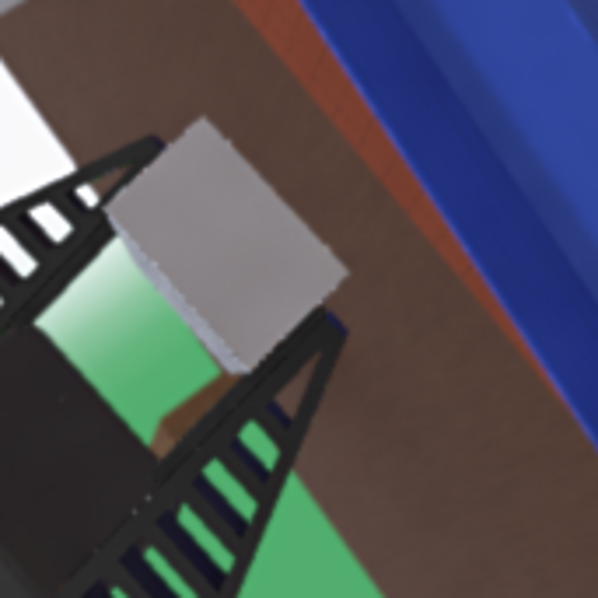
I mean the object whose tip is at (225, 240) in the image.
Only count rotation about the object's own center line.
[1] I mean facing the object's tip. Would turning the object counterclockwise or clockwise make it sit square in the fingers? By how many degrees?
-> counterclockwise, 2.0 degrees
